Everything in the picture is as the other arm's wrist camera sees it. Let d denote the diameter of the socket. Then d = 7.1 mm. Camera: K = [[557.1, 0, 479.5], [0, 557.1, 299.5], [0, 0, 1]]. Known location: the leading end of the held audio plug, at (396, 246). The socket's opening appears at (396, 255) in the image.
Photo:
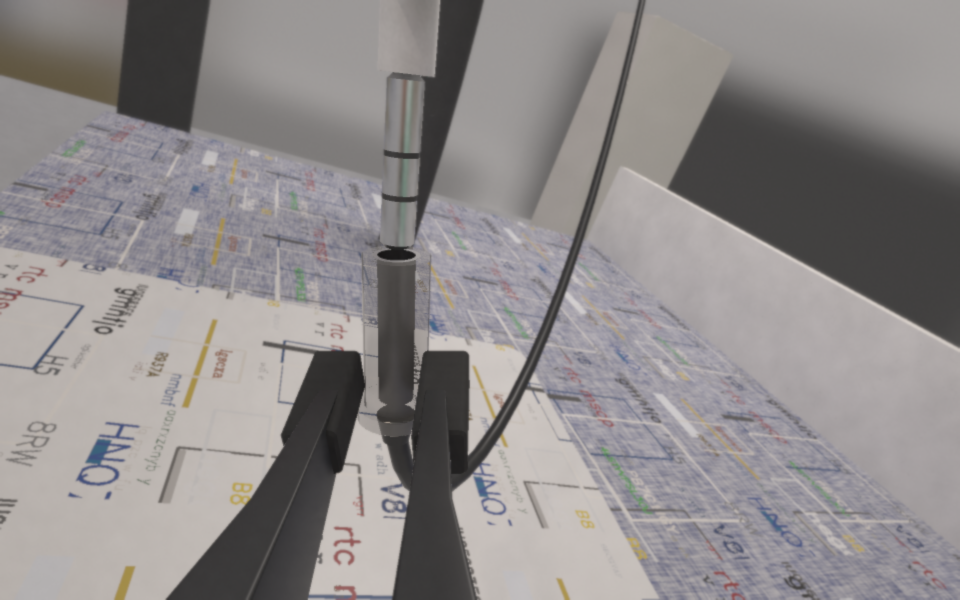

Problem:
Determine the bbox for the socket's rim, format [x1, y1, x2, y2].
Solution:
[377, 249, 415, 260]
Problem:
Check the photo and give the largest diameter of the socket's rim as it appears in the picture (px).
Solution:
39 px
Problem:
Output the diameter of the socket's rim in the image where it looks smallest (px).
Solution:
11 px
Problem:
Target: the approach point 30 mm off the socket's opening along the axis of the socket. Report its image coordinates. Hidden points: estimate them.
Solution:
(397, 79)
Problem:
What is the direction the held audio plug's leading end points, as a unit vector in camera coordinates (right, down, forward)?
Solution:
[-0.11, 0.93, 0.36]
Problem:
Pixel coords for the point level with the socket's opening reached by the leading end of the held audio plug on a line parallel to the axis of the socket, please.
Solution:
(396, 251)
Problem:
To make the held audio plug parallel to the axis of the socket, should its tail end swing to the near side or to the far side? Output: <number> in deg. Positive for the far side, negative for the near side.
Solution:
0
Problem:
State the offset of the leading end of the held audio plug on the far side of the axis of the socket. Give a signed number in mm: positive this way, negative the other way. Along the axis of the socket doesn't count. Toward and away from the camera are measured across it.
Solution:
+2.0
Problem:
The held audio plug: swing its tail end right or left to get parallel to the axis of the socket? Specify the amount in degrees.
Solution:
left, 3 deg
